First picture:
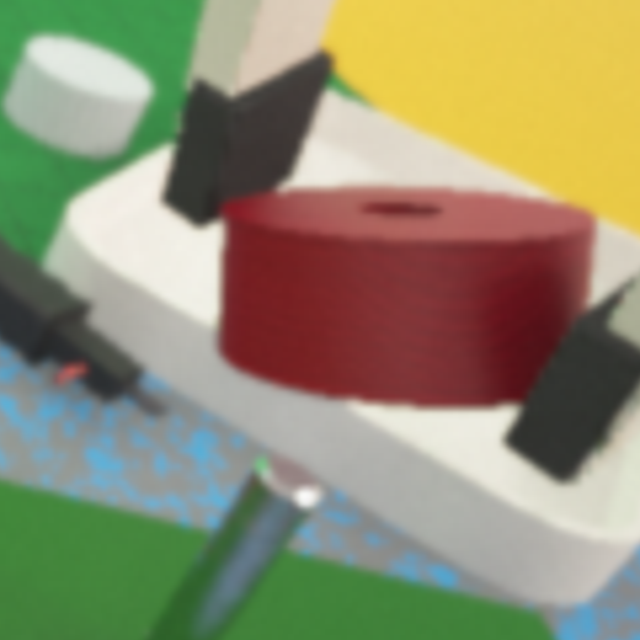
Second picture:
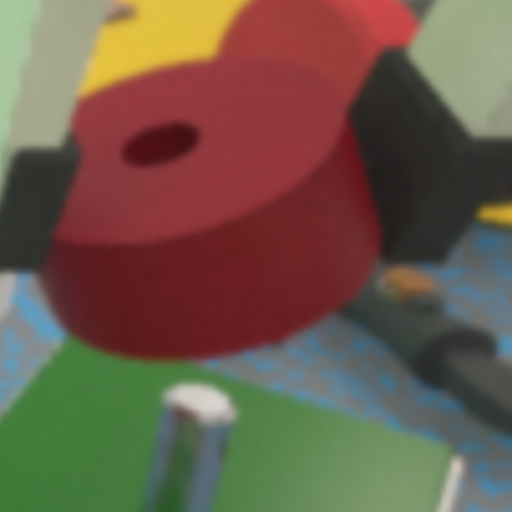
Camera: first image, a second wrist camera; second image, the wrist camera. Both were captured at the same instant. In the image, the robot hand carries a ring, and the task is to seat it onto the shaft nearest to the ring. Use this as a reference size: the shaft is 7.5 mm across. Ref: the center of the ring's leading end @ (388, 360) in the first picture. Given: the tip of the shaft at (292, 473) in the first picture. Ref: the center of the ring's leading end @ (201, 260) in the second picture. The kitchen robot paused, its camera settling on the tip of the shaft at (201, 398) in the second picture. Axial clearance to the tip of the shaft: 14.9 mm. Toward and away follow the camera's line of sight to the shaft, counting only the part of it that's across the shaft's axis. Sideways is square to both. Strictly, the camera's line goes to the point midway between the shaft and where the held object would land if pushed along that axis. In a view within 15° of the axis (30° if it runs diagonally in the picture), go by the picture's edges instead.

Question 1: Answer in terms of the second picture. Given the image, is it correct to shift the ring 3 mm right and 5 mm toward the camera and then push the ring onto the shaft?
No. Swing the ring's top 22.7° right and 14.8° away from the camera, pivoting on its bottom. Then make that move, and slide it straight on.
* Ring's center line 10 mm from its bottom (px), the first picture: (395, 270)
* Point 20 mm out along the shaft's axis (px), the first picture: (384, 333)
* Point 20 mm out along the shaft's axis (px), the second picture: (237, 246)
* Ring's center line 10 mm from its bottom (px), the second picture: (177, 191)
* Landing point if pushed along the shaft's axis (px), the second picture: (177, 369)
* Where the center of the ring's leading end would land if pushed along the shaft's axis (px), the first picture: (321, 460)
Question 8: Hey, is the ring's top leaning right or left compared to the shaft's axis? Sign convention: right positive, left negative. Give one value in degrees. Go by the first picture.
-25.9
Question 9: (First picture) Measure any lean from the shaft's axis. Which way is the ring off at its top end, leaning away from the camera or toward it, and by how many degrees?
Away from the camera, 7.5°
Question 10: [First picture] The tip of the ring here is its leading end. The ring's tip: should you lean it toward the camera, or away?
away
